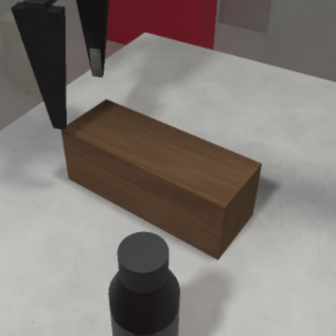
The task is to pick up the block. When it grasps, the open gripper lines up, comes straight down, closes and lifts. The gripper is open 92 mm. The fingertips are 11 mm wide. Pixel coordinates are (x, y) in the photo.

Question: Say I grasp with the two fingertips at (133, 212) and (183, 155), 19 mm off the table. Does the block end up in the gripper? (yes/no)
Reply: yes
